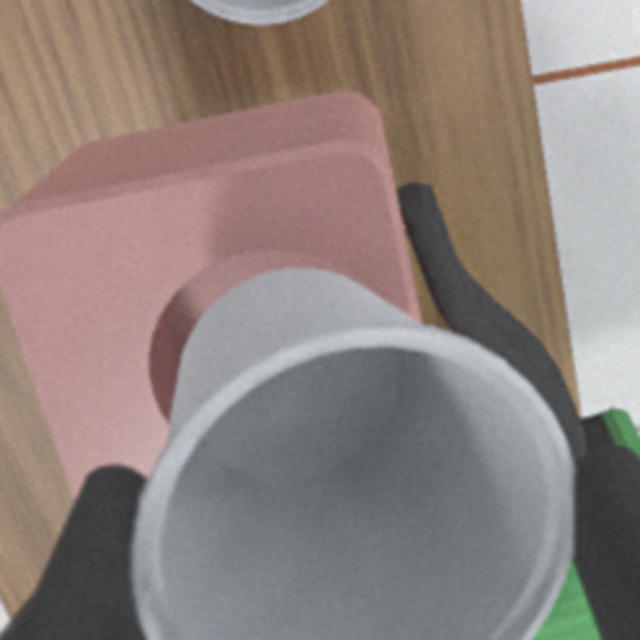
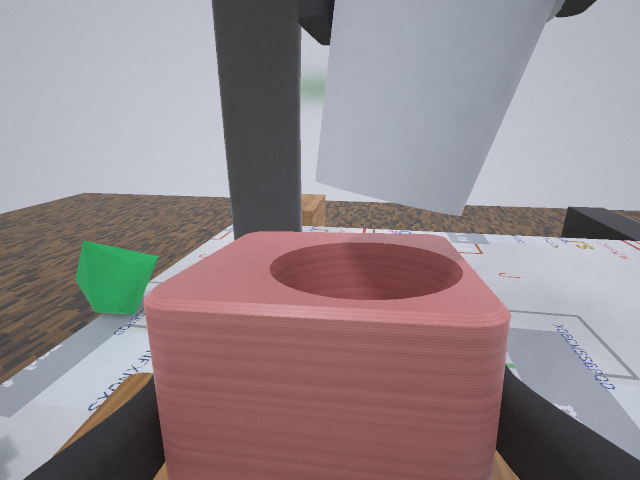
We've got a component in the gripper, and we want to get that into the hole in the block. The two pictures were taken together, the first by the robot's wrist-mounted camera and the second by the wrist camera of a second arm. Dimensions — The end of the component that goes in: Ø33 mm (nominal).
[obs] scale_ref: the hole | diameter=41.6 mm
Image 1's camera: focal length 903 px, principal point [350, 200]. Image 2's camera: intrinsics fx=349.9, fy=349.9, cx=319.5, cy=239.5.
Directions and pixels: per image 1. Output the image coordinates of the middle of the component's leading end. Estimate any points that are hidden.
[294, 377]
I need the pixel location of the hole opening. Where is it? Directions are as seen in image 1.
[277, 369]
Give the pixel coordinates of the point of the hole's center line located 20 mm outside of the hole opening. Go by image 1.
[267, 438]
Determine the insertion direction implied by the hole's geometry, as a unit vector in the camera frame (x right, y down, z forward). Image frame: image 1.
[-0.01, -0.30, 0.95]
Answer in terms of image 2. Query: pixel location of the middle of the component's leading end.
[385, 197]
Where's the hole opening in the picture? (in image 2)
[363, 263]
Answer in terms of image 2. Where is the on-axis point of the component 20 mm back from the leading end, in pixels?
[409, 106]
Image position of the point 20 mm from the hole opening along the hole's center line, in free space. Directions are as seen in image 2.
[364, 172]
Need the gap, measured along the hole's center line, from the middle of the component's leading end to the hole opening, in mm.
14.3 mm
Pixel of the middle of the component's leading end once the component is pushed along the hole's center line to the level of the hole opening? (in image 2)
[384, 257]
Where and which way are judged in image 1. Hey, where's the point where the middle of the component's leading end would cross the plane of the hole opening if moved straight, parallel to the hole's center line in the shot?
[299, 334]
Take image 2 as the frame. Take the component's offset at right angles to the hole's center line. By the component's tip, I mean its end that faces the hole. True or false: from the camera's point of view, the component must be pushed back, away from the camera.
False
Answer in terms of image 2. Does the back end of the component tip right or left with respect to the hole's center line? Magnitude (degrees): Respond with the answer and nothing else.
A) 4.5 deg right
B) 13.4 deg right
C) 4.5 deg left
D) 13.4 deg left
B
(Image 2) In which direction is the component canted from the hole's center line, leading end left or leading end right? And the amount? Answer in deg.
left, 13.4 deg
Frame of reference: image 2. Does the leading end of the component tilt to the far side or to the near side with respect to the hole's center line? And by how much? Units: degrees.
near side, 3.3 deg
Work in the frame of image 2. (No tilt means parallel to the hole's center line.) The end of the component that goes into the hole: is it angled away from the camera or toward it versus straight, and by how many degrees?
Toward the camera, 3.3°
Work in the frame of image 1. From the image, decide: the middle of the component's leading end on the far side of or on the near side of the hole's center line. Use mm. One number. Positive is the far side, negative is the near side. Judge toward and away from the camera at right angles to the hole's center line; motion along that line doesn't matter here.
-6.8
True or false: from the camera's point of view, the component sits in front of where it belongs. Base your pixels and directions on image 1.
True
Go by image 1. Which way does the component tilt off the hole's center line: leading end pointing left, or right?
left
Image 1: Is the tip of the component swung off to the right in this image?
No.
